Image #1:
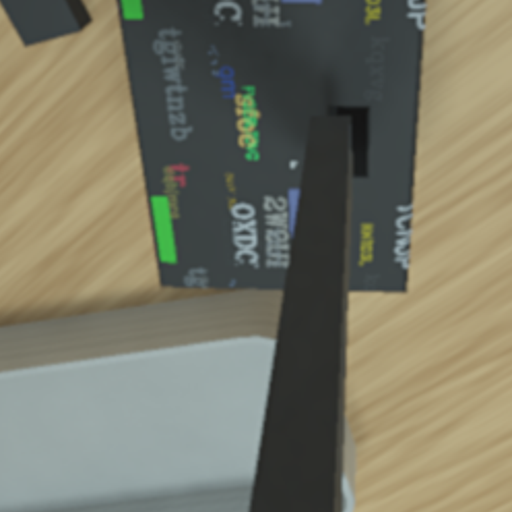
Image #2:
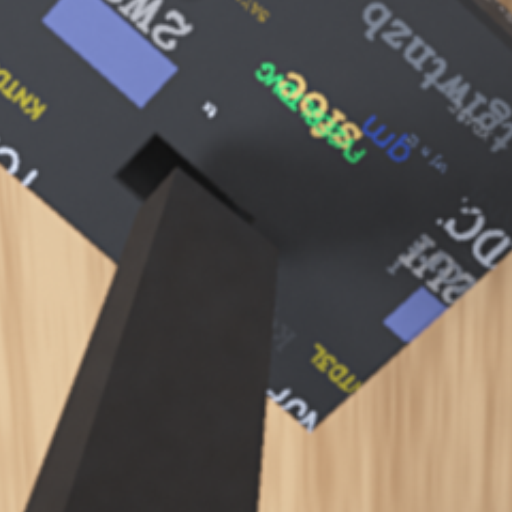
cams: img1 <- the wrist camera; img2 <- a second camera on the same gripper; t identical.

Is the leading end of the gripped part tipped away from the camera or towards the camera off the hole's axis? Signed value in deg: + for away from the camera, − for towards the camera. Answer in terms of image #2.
-2.1
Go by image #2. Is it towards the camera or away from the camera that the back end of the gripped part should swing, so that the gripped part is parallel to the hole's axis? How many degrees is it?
Towards, 2.1°
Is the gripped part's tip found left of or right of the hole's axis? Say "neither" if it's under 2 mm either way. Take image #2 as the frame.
Right
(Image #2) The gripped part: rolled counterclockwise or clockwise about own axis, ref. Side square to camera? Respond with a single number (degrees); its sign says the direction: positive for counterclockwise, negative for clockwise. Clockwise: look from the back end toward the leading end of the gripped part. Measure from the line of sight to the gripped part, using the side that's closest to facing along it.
-28.4
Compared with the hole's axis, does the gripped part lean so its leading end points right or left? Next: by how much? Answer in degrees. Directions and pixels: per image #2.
Left, 1.3°
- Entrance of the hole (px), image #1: (348, 142)
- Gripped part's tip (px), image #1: (332, 153)
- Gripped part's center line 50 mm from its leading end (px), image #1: (311, 388)
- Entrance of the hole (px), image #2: (183, 198)
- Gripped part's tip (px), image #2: (209, 229)
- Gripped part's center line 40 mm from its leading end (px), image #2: (158, 456)
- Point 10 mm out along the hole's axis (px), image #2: (172, 231)
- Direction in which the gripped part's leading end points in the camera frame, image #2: [0.08, -0.27, 0.96]
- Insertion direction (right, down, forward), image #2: [0.09, -0.23, 0.97]
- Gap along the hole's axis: 8.6 mm
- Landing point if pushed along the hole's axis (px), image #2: (216, 200)
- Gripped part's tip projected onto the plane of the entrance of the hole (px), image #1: (335, 128)
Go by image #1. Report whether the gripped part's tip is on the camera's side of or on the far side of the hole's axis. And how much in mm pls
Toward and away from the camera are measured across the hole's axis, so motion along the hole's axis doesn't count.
Camera's side, 3.0 mm
